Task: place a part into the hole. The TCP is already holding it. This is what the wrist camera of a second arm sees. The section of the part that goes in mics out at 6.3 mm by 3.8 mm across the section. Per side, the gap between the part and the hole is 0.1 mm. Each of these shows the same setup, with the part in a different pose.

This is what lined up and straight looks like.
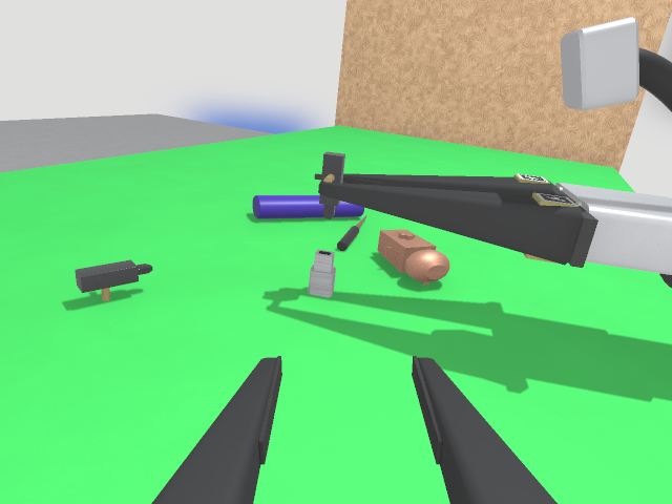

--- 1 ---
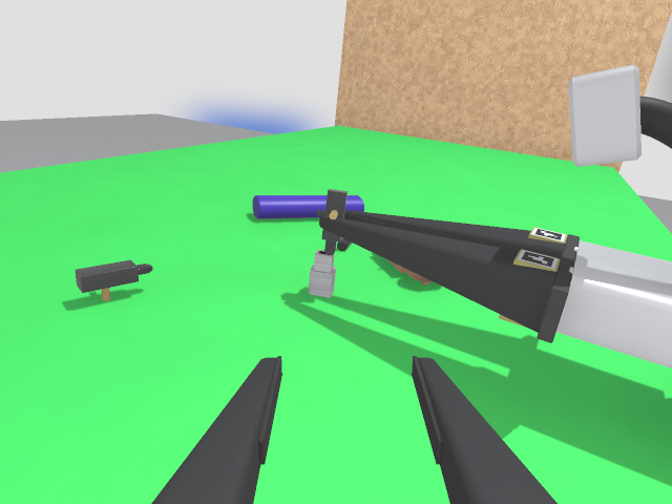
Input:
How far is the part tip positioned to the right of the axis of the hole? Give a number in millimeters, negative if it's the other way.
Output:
+2.8
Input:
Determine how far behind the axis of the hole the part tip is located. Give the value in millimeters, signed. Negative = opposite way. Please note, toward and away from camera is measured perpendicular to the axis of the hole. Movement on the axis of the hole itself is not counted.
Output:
-6.5
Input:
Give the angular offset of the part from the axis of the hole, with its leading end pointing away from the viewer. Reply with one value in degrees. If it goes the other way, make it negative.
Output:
-7

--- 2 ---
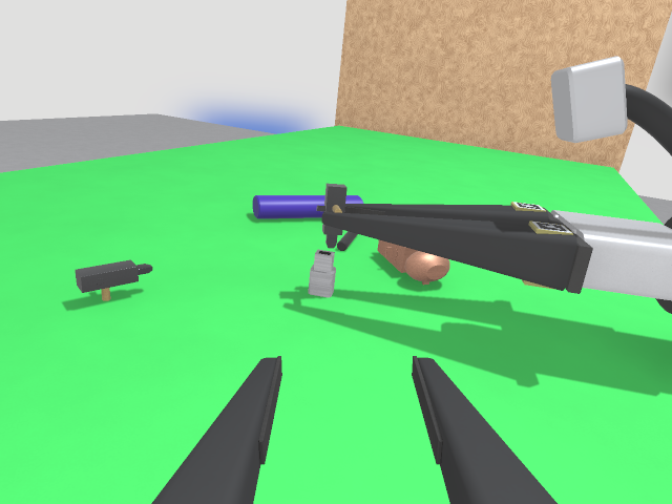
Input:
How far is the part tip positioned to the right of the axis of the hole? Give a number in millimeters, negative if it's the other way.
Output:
+3.2
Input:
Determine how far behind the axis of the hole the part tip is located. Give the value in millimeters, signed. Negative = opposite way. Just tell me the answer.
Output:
-0.9
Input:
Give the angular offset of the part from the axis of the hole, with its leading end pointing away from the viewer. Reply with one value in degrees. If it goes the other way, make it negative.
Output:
-3

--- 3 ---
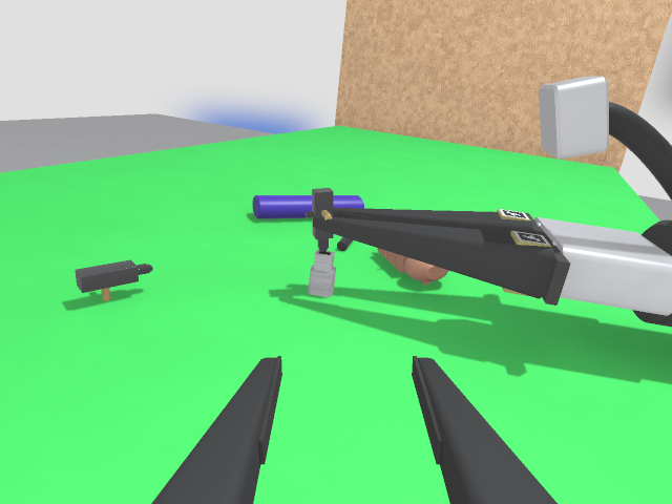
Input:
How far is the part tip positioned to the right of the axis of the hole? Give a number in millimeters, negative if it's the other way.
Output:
-1.2
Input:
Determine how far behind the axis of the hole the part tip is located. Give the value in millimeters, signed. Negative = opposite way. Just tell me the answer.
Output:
+2.2
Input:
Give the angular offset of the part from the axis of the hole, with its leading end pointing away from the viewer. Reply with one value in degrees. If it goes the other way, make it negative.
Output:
+1

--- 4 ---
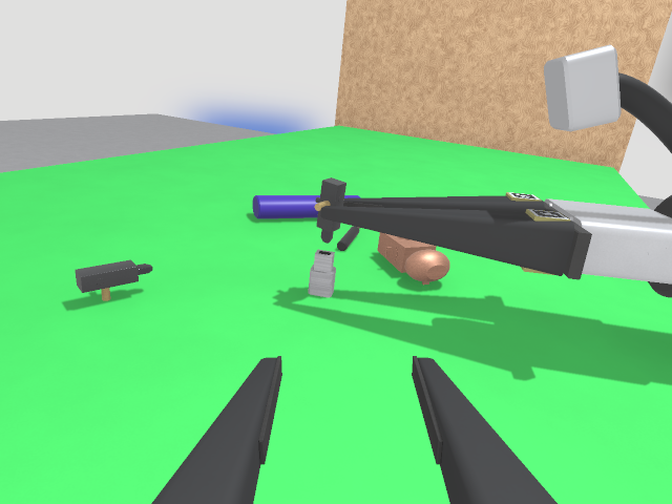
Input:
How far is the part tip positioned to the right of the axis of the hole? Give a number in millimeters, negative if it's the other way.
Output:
0.0
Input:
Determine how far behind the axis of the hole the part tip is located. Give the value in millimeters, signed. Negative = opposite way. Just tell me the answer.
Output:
0.0
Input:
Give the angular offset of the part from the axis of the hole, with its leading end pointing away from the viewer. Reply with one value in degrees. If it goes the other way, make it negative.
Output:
+4

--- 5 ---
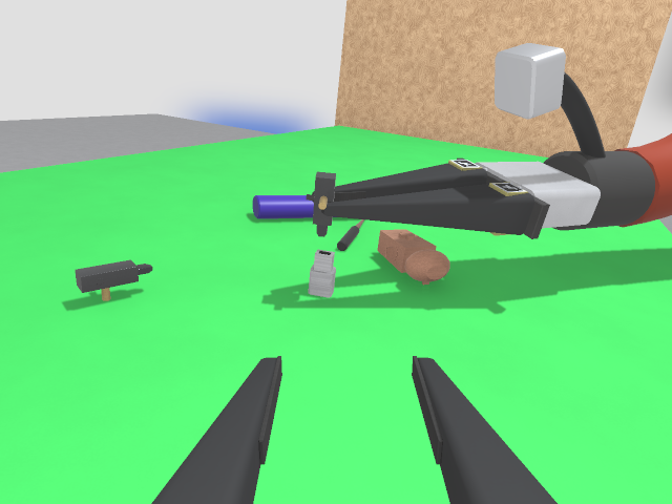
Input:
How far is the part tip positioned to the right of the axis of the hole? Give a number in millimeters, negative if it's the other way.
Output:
-3.0
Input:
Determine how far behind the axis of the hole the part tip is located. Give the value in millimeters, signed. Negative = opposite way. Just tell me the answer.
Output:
-1.4
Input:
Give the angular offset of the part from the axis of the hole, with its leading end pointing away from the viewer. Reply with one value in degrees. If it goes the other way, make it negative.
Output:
+8

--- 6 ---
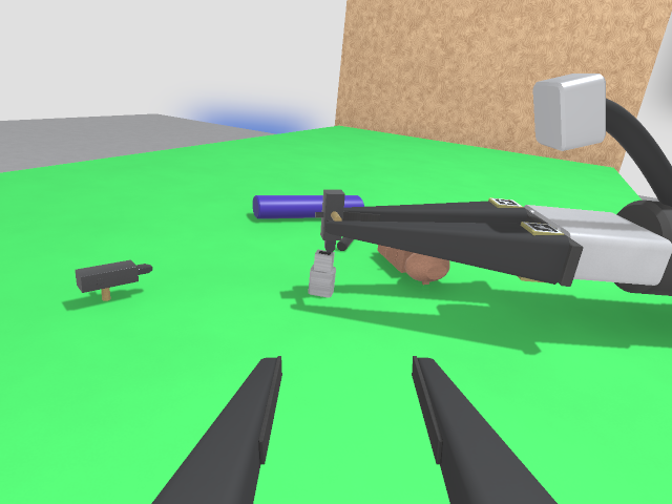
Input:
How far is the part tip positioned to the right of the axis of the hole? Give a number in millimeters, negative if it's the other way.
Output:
+2.7
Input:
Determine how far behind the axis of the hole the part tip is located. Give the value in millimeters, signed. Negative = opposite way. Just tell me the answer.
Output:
+1.9
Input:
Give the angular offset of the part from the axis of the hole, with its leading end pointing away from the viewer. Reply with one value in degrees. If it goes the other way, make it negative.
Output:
+2

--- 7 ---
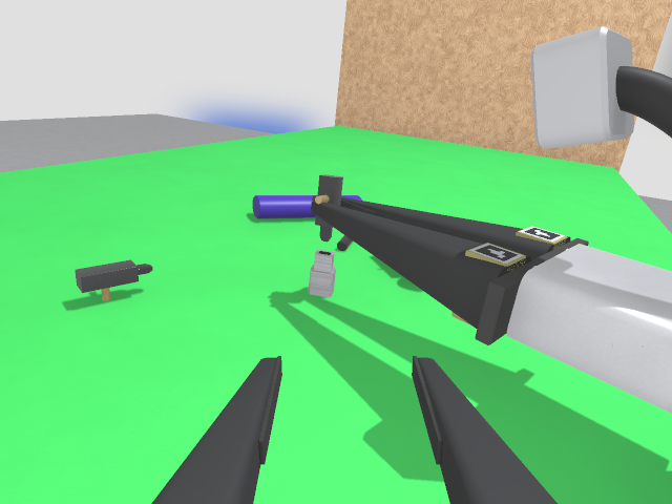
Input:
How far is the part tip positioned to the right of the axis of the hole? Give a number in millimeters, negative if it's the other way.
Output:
-0.6
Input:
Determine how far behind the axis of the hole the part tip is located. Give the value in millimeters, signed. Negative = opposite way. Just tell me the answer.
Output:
-6.2
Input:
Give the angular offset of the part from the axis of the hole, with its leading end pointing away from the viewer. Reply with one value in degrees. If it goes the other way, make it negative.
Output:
-7
